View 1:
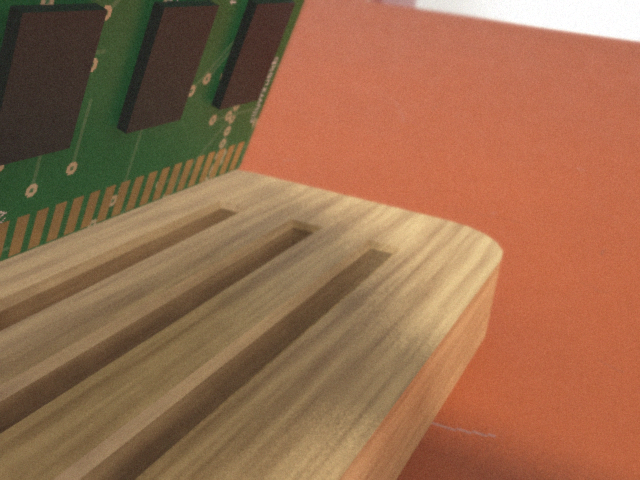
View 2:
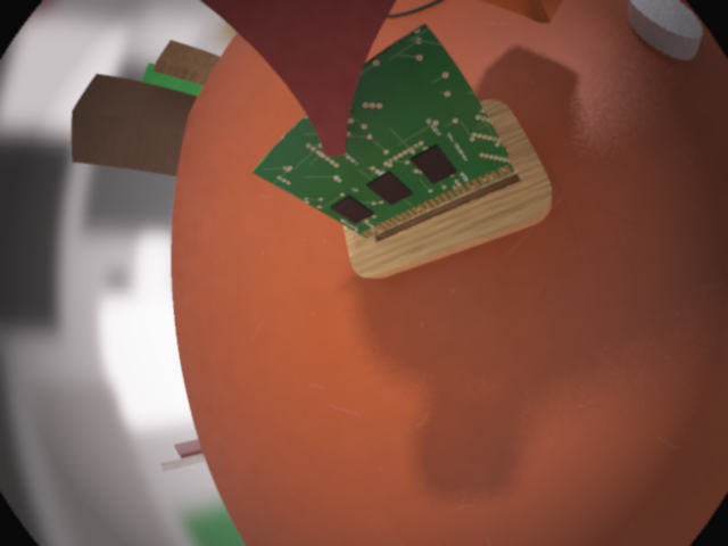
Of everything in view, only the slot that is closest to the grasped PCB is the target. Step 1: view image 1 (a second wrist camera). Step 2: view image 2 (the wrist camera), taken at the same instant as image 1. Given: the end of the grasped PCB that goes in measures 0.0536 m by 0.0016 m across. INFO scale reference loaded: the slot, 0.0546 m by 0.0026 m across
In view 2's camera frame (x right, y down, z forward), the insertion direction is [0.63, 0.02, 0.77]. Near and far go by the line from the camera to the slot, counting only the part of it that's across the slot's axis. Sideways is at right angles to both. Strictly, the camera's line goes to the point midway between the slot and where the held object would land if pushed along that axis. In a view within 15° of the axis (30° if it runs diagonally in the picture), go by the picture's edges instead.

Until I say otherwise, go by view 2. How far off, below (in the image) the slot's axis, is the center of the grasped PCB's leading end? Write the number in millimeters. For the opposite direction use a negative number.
0.3

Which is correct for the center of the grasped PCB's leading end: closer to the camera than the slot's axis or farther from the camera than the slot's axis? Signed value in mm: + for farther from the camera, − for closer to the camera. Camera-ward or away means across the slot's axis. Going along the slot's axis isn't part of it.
0.2

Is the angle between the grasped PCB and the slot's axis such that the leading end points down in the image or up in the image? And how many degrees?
11° down

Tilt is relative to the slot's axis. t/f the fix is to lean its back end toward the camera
true
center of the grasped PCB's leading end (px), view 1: (70, 228)
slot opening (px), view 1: (68, 282)
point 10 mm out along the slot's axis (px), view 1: (67, 171)
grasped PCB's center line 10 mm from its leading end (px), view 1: (100, 124)
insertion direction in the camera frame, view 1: [-0.11, 0.93, 0.36]
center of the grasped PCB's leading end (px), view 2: (432, 206)
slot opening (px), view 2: (440, 209)
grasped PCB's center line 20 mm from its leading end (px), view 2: (393, 167)
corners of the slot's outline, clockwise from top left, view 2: (373, 235), (517, 172), (520, 180), (375, 242)
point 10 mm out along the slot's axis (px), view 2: (426, 201)
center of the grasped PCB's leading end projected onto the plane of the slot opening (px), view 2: (439, 209)
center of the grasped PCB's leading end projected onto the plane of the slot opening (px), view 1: (70, 281)
